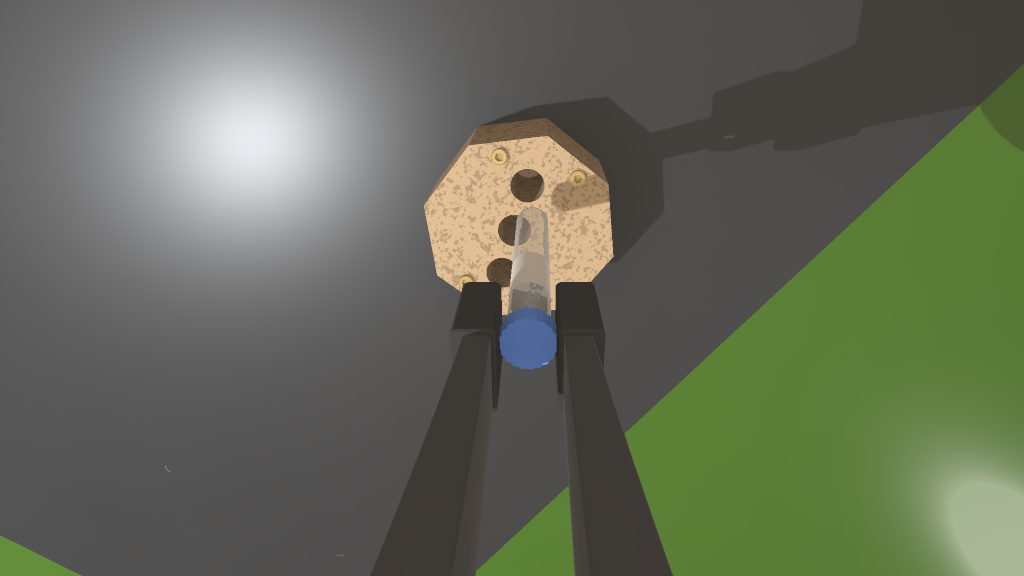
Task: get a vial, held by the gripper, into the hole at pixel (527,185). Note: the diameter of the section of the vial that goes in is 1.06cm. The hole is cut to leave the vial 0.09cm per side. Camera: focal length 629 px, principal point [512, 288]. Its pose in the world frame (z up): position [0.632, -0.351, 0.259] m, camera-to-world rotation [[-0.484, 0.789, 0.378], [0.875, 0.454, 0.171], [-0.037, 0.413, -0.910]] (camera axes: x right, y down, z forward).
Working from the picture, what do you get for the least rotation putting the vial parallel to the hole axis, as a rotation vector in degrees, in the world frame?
[0, -1, 0]
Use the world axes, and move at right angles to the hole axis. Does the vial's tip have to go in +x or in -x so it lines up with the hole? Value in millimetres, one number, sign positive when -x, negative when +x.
5.6
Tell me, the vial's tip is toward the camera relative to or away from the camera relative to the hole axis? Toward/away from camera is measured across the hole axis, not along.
Away
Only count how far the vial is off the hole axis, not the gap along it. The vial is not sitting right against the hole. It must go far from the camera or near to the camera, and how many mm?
Near to the camera, by 7.4 mm.
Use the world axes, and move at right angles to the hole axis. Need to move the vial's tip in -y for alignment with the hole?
Yes
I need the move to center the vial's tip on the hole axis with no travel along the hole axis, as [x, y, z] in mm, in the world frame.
[-5.6, -5.3, 0.0]
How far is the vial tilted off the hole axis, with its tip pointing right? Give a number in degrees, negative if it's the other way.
0
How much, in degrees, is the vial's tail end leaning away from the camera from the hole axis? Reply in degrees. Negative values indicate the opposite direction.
1
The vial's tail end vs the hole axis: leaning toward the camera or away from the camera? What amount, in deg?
Away, 1°
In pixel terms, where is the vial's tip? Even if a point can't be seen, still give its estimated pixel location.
[532, 221]
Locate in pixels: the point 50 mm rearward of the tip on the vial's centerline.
[530, 284]
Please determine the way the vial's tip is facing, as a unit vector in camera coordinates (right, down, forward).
[0.04, -0.44, 0.90]
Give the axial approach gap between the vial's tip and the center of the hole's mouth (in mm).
17.8 mm
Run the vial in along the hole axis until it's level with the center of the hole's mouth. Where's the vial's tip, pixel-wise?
[532, 205]
